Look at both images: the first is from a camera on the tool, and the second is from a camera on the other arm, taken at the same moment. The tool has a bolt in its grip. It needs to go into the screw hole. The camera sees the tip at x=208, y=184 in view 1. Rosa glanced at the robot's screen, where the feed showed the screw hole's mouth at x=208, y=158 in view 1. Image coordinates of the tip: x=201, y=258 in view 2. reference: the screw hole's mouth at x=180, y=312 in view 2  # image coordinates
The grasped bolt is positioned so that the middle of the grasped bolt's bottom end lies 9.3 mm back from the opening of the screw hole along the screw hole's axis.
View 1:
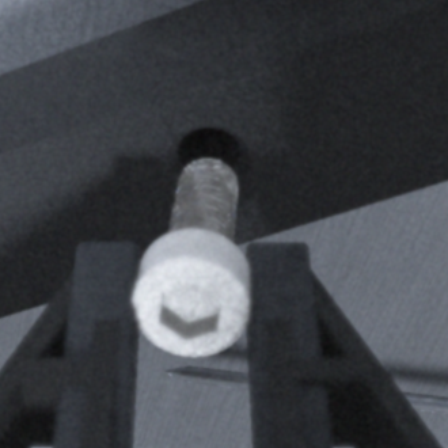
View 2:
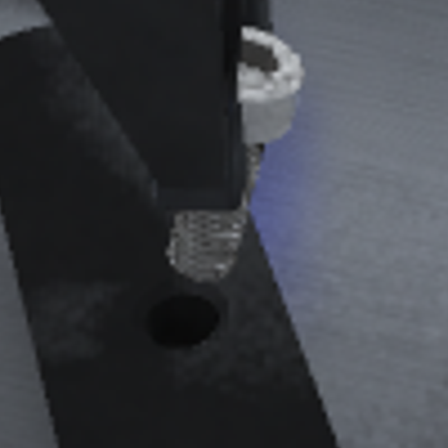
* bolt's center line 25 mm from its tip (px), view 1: x=193, y=288
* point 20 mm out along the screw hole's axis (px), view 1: x=210, y=262
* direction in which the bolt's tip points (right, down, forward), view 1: [0.08, -0.38, 0.92]
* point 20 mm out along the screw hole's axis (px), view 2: x=161, y=190
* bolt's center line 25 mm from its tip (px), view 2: x=240, y=91
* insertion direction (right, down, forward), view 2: [-0.01, 0.72, 0.70]
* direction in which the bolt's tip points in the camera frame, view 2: [-0.26, 0.73, 0.63]
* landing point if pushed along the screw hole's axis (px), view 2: x=208, y=313
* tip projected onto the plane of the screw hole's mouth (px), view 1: x=207, y=139
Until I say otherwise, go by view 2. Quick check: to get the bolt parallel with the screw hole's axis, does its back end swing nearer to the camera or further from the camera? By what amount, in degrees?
nearer, 0.3°
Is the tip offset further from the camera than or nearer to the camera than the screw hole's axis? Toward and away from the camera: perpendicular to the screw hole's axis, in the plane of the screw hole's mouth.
nearer
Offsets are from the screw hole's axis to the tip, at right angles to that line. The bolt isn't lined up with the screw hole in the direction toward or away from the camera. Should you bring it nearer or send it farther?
Farther
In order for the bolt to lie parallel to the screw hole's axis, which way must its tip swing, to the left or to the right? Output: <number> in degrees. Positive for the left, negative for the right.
-15.4
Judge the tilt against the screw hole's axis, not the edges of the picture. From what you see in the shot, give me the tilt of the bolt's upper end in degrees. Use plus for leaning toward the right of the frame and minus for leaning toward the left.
15.4°
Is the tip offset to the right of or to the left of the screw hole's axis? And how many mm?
right, 3.3 mm
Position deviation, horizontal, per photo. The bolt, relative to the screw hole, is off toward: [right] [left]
Right
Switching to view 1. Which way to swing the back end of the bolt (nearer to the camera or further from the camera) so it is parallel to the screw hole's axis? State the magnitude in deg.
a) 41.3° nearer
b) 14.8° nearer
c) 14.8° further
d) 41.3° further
c
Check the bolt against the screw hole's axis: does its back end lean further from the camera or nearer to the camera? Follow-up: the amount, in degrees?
nearer, 14.8°
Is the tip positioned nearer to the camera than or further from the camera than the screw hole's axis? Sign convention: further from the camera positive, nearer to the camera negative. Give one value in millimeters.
-3.4
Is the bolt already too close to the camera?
Yes
